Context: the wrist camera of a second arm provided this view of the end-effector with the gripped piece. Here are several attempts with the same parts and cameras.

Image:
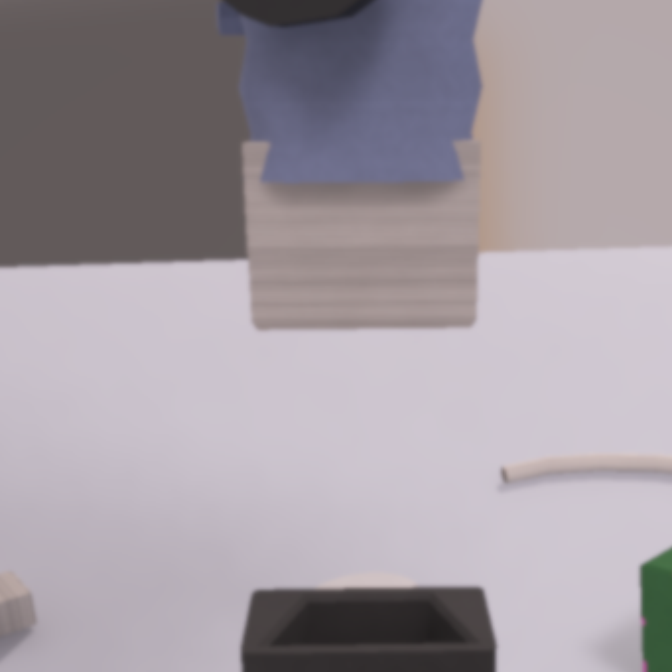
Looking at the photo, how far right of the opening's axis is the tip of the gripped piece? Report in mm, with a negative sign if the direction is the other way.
0
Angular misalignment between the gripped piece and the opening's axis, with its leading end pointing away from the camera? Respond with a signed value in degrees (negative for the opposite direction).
0
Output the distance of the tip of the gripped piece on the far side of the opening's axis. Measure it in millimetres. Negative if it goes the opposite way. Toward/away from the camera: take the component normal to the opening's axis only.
0
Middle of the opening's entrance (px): (368,617)

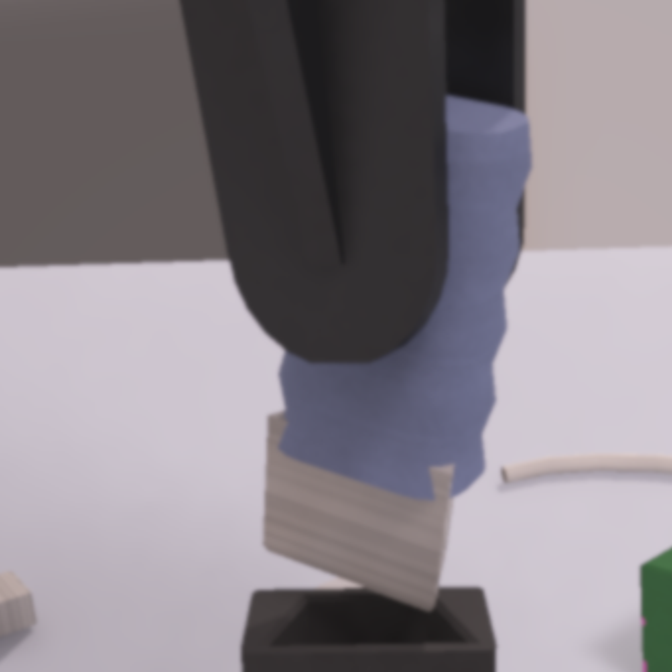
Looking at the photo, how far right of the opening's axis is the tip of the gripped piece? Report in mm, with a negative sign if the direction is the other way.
0
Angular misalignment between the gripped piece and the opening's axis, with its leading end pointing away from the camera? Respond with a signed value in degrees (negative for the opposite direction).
+10
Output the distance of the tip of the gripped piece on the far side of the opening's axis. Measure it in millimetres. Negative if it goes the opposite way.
+5
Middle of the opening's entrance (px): (368,617)

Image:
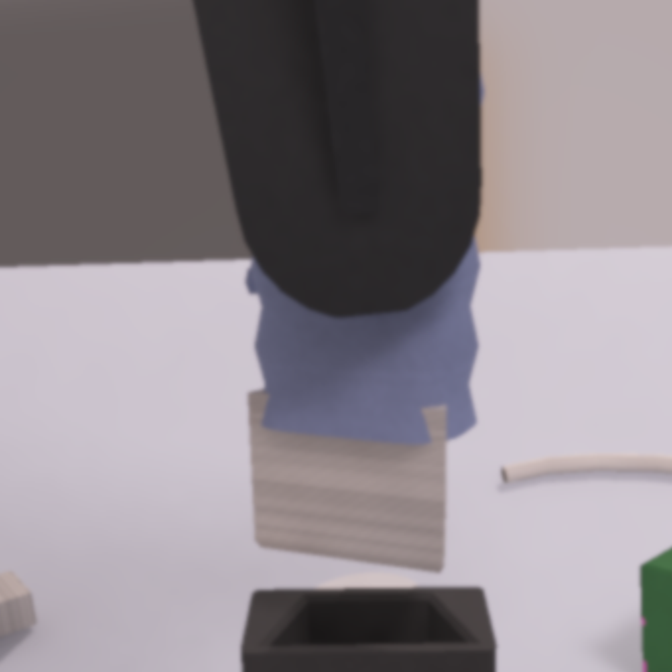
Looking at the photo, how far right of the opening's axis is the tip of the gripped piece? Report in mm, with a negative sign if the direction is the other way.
0
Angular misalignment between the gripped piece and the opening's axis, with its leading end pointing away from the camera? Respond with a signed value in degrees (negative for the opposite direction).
-1
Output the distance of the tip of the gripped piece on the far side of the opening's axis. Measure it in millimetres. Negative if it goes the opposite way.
0
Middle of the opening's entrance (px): (368,617)

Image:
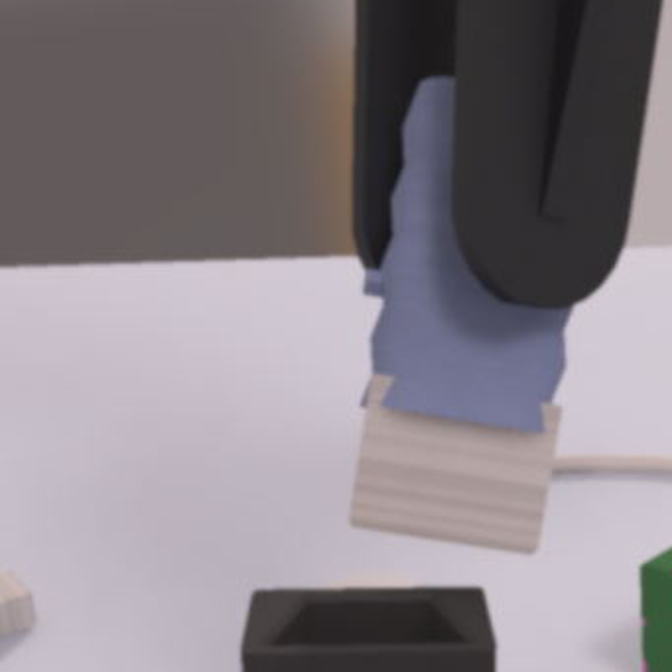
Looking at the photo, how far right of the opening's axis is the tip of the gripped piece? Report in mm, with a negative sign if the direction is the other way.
+7
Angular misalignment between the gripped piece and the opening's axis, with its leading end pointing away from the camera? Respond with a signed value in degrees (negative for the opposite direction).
-18
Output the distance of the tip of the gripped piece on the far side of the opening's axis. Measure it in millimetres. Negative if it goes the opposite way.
+8
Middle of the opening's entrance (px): (368,617)

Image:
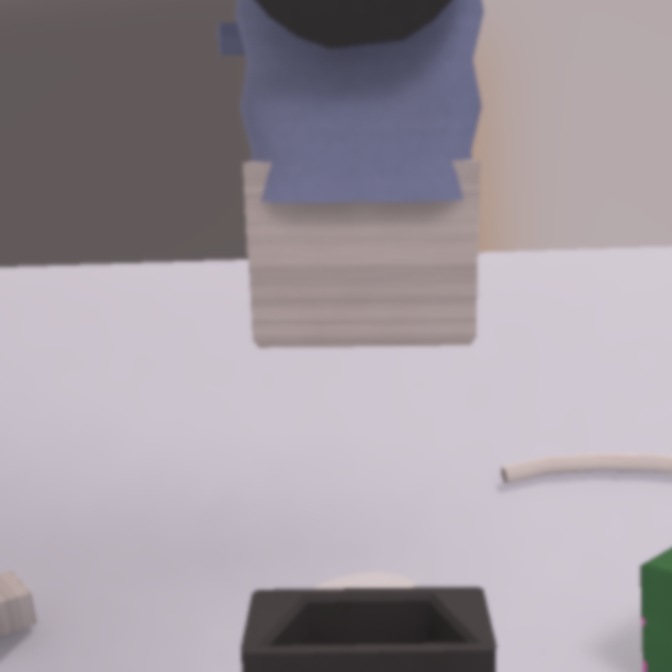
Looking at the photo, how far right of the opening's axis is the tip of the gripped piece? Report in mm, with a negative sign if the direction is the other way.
0
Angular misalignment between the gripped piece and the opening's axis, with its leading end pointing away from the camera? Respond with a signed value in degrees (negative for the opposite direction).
0
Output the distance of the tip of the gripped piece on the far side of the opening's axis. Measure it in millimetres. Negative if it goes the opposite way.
0
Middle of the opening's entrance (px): (368,617)
